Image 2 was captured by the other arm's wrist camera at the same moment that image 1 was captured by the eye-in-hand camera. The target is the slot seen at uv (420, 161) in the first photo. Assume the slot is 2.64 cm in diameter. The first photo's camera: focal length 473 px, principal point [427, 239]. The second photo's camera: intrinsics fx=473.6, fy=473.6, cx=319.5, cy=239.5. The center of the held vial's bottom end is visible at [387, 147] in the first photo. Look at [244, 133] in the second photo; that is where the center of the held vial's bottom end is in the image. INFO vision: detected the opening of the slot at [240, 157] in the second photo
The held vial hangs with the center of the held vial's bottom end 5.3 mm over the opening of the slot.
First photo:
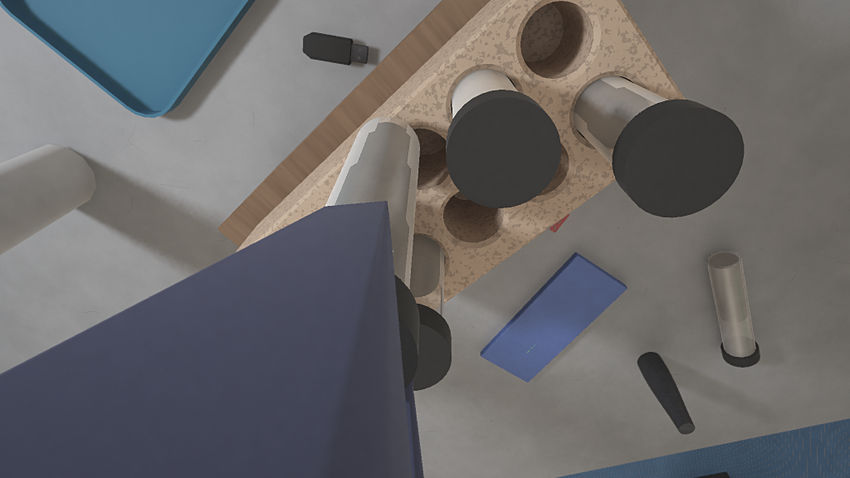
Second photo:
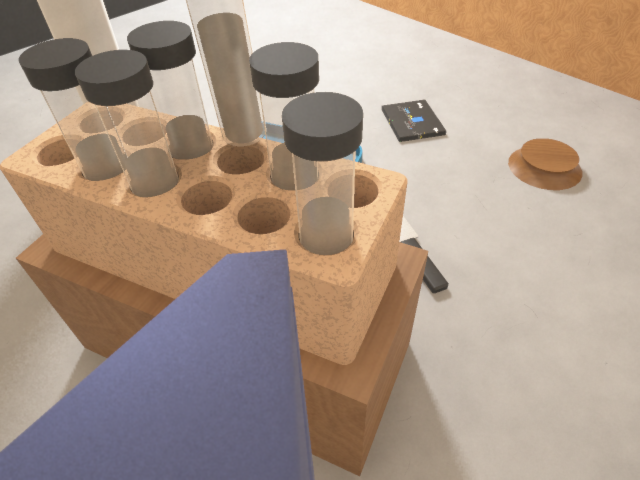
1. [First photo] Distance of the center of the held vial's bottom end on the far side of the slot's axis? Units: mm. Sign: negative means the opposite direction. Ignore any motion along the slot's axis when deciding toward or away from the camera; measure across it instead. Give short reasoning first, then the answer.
The first photo: tip at [387, 147], slot at [420, 161]
The second photo: tip at [244, 133], slot at [240, 157]
Let g be the gap along the axis, d the offset away from the first photo's camera, and s the offset to the right in the first photo
s ≈ -14.1 mm
In the first photo it looks -3.5 mm out along the axis: 0.32 g + 0.94 d + 0.11 s = -3.5
In the second photo it looks 12.4 mm out along the axis: 0.81 g + 0.05 d - 0.59 s = 12.4
Solving: g = 5.3 mm, d = -3.9 mm
=> -3.9

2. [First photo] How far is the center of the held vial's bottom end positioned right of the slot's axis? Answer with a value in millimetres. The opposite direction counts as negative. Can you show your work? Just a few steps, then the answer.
Tip at [387, 147], slot at [420, 161]
Gap along the axis ≈ 5.3 mm
Pushed straight in, it lands at [389, 144]
Its miss has a component of 34.8 px left
Scale that way ≈ 2.47 px/mm
Offset = 34.8 / 2.47 = 14.1 mm
=> -14.1

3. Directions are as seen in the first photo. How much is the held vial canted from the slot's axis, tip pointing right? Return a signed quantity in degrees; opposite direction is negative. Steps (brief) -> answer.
Tip at [387, 147]
30 mm back along its center line: [380, 177]
If it were straight, that would be at [378, 173]
The difference has a component of 2.8 px right
At about 2.98 px/mm, that's 2.8 / 2.98 = 0.9 mm
Its back end leans asin(0.9 / 30) = 2° that way, so its tip points left
=> -2

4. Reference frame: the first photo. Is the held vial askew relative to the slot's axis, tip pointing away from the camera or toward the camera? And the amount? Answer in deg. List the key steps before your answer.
If it were straight, the held vial would be seen about 18° from end-on
It's seen about 20° from end-on
Its back end leans 20 - 18 = 2° away from the camera, so its tip points toward the camera
=> toward, 2 degrees
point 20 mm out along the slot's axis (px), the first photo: [418, 178]
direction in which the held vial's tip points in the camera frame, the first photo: [0.01, -0.50, 0.87]
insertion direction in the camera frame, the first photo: [0.03, -0.46, 0.89]
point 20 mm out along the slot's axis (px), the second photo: [234, 126]
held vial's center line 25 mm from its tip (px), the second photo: [236, 95]
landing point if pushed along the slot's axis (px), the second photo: [246, 141]

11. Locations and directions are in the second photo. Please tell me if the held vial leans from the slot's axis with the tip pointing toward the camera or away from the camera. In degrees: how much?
away, 2 degrees

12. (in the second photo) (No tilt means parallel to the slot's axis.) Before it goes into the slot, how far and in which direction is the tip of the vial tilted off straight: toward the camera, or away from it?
2° away from the camera
